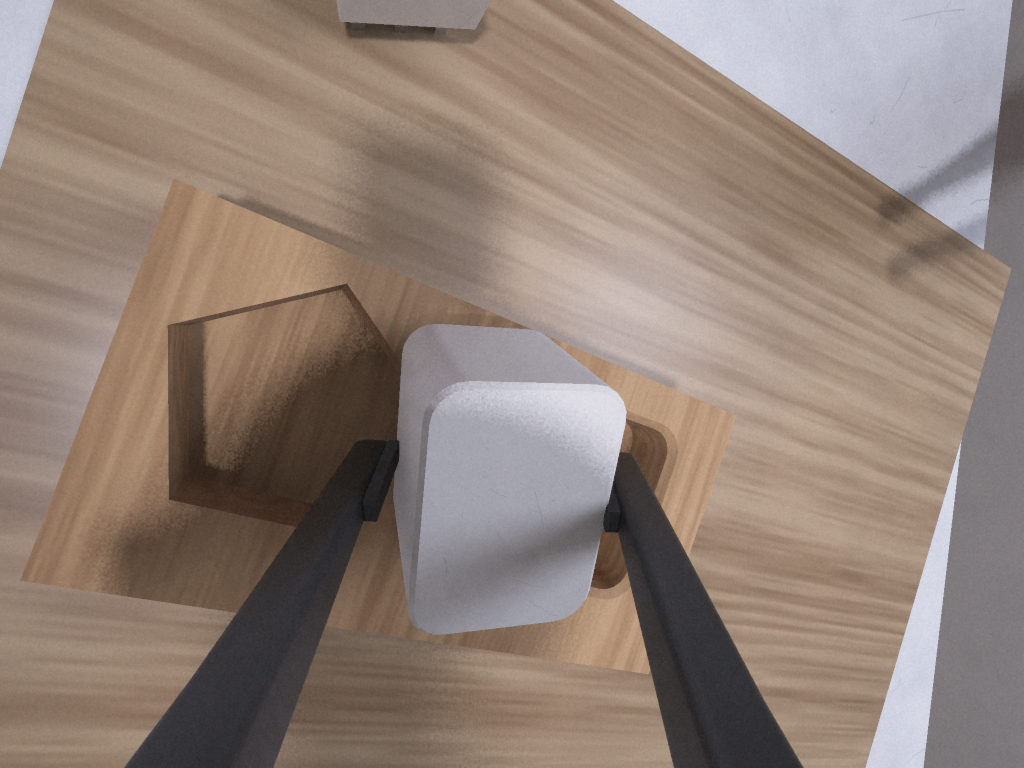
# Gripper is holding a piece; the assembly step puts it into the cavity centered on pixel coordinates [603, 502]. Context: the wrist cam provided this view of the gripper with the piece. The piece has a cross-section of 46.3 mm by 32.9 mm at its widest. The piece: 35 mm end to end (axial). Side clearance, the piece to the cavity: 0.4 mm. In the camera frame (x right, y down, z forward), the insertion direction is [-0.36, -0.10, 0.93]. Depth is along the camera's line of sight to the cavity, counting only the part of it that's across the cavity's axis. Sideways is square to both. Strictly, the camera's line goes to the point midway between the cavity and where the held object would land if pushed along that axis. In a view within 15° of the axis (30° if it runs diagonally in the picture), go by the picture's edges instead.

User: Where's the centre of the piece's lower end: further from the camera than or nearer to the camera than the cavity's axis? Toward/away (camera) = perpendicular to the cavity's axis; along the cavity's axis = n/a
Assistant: Nearer
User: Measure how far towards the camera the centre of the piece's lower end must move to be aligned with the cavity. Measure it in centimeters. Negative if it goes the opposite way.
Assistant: -4.67
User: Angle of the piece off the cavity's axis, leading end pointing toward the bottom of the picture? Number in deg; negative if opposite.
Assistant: -15
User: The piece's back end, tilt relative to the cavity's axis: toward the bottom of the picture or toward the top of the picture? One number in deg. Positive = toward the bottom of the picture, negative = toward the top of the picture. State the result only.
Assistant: 15
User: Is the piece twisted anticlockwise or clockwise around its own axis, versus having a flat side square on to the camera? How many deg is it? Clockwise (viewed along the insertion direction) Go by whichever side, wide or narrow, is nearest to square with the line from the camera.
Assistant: Clockwise, 29°
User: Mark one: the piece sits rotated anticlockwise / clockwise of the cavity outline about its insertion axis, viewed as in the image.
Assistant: anticlockwise
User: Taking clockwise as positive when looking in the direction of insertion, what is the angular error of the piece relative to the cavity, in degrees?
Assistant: -18°
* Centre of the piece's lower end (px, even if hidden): [472, 427]
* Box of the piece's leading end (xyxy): [395, 325, 553, 516]
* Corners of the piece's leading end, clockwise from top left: [407, 325], [553, 333], [525, 510], [395, 516]
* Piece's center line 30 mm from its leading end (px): [508, 501]
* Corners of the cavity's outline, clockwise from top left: [580, 401], [678, 437], [623, 596], [520, 574]
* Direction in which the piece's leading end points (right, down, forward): [-0.27, -0.35, 0.90]
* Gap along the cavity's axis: 0.92 cm
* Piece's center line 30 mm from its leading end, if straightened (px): [524, 458]
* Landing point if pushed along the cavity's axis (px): [461, 420]
